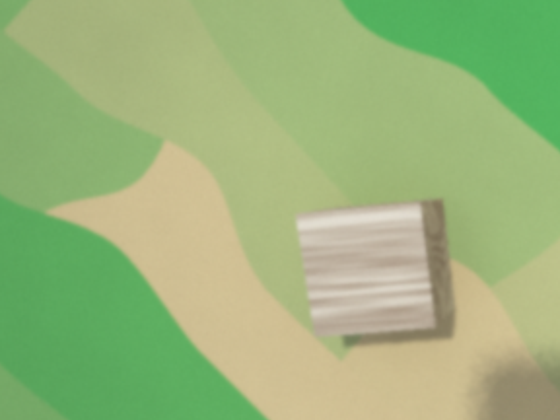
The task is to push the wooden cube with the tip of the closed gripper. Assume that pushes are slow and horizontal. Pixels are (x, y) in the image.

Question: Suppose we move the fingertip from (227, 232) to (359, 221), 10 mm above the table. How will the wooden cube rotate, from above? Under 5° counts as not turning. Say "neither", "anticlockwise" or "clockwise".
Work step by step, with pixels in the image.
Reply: In the image, it goes mostly right.
The center of mass is at (382, 264). Projected to the push's height, it's at (388, 261).
The push's line passes above the center of mass.
Pushing right, above the center of mass, turns it clockwise.
Answer: clockwise
